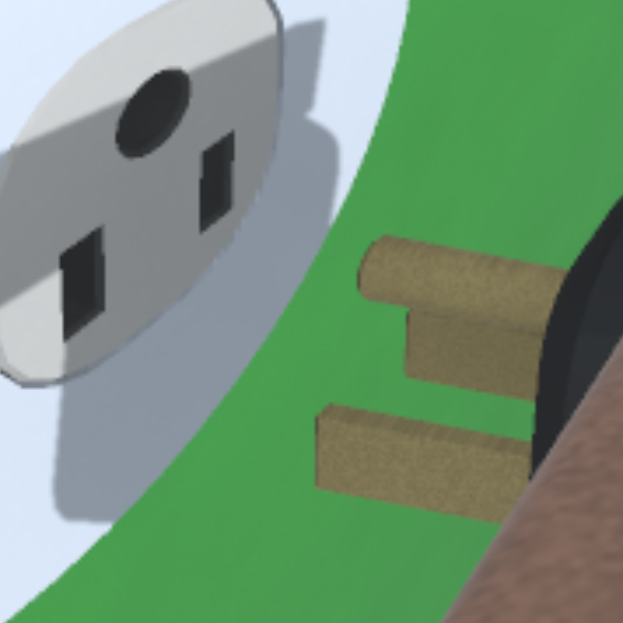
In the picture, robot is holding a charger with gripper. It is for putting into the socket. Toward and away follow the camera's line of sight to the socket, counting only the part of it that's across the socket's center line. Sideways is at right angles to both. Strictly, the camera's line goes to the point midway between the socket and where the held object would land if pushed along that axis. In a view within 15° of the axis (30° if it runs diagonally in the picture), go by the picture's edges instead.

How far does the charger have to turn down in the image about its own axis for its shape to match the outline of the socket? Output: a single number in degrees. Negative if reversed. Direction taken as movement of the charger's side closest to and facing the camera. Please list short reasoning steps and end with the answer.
Across its tip, its midline runs from (364, 421) to (371, 238)
Matched to the socket, that would run from (371, 411) to (363, 247)
So it's rolled about 8° up in the image
Answer: 8
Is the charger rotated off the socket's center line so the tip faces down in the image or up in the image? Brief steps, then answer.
Tip at (367, 332)
10 mm back along its center line: (497, 357)
If it were straight, that would be at (490, 377)
The difference has a component of 22.1 px up in the image
At about 14.69 px/mm, that's 22.1 / 14.69 = 1.5 mm
Its back end leans asin(1.5 / 10) = 9° that way, so its tip points down in the image
Answer: down
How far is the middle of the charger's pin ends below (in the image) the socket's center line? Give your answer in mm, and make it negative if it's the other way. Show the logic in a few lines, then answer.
Tip at (367, 332), socket at (154, 176)
Gap along the axis ≈ 17.7 mm
Pushed straight in, it lands at (155, 252)
Its miss has a component of 72.6 px down in the image
Scale that way ≈ 14.94 px/mm
Offset = 72.6 / 14.94 = 4.9 mm
Answer: 4.9
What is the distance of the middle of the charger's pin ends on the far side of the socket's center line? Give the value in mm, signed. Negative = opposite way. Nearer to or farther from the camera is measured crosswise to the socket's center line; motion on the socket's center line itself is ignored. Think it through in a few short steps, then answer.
Tip at (367, 332), socket at (154, 176)
Gap along the axis ≈ 17.7 mm
Pushed straight in, it lands at (155, 252)
Its miss has a component of 42.1 px farther from the camera
Scale that way ≈ 7.33 px/mm
Offset = 42.1 / 7.33 = 5.7 mm
Answer: 5.7
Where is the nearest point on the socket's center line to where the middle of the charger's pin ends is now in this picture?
(374, 258)
